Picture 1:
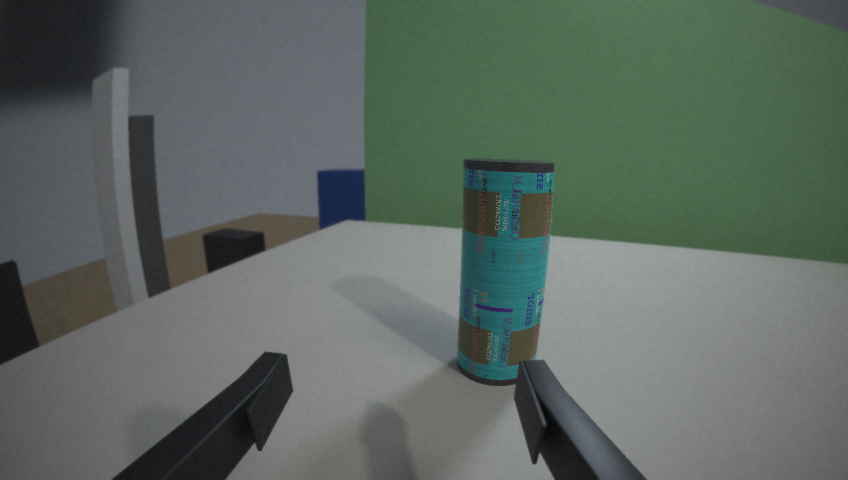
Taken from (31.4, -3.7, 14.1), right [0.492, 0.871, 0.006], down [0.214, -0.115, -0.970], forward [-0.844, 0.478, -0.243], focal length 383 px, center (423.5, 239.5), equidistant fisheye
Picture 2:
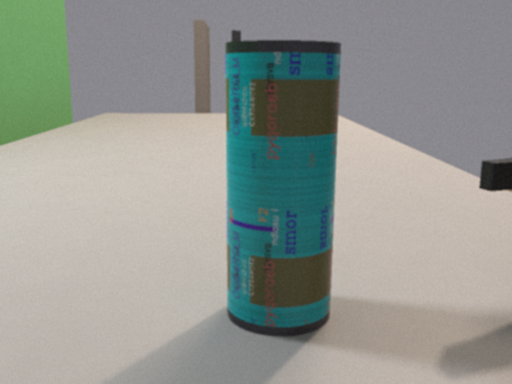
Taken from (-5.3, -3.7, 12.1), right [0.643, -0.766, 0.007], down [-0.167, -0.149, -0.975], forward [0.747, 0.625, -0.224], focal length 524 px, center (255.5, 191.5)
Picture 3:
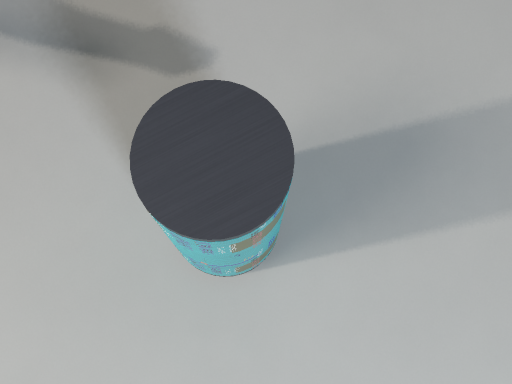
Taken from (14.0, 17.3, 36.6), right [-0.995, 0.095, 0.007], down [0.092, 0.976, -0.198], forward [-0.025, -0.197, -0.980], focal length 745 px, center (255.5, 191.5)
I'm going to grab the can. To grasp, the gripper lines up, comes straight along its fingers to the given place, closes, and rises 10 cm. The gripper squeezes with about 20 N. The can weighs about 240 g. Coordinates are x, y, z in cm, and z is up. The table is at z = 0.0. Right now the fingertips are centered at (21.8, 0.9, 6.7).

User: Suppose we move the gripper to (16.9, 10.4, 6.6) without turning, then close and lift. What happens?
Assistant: A finger catches its edge, and pushes it aside.

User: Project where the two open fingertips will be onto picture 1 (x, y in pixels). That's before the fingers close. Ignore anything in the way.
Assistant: (446, 286) and (579, 285)

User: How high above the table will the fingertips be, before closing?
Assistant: 6.6 cm

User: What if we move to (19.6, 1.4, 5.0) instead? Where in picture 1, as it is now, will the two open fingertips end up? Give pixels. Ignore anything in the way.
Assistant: (296, 376) and (483, 383)

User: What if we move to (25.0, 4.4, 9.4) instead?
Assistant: (424, 320) and (667, 313)
